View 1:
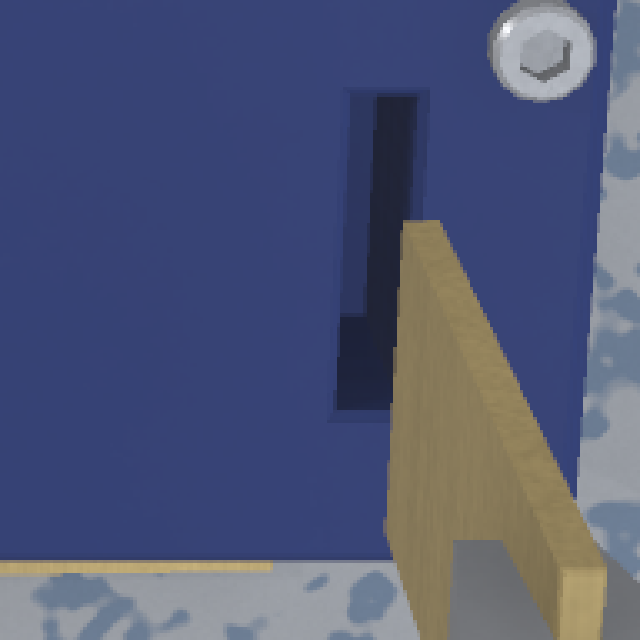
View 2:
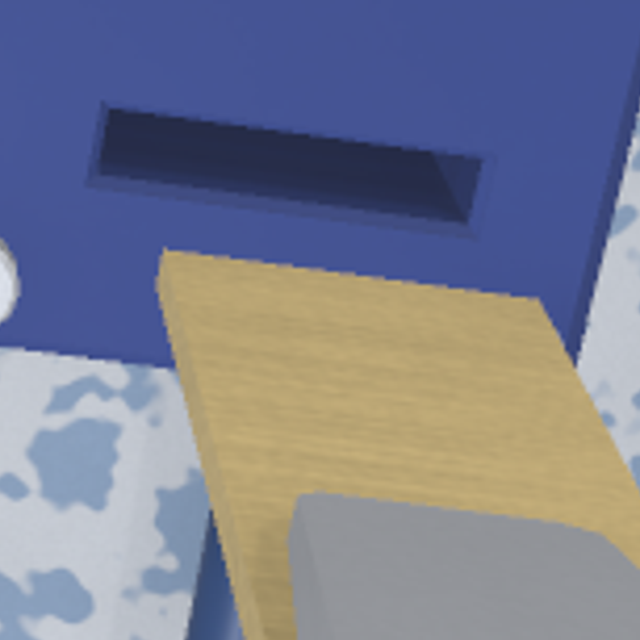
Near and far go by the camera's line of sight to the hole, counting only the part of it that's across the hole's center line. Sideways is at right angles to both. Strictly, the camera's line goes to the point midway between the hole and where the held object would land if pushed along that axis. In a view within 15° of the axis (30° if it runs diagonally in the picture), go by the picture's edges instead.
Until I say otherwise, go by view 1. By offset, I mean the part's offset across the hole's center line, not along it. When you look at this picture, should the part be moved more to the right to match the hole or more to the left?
right
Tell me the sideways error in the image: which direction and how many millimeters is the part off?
Left, 1 mm
